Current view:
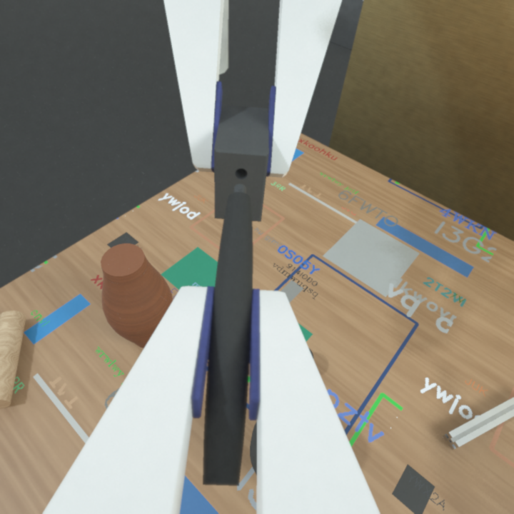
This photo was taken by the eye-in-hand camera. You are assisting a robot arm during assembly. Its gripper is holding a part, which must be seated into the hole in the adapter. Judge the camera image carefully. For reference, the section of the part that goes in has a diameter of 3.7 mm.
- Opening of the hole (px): (241, 173)
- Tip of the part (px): (240, 188)
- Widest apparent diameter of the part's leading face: 12 px
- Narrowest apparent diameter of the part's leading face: 8 px
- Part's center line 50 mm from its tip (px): (229, 350)
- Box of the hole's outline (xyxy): [235, 168, 247, 179]
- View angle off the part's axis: 47°
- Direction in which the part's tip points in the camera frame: [0.02, -0.85, 0.53]
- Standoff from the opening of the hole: 11.8 mm
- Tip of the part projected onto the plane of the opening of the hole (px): (241, 166)
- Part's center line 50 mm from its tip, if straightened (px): (229, 328)
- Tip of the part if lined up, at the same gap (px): (239, 195)
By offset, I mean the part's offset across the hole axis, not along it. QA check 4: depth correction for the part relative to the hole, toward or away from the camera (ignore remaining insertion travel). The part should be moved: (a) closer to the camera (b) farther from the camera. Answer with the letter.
b
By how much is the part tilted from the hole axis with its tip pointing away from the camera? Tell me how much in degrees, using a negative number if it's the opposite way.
-12
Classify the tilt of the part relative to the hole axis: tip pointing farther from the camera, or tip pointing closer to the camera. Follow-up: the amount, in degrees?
Closer, 12°
